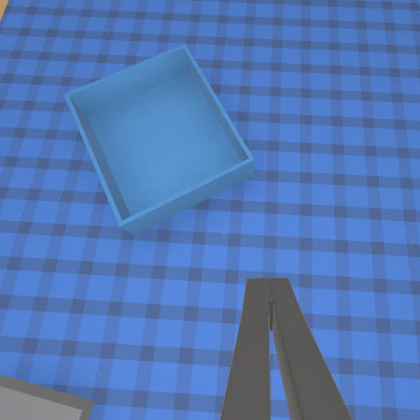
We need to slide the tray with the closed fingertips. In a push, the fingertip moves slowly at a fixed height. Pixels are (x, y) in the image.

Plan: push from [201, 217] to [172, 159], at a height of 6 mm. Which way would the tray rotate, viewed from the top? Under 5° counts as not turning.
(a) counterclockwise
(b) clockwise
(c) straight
c
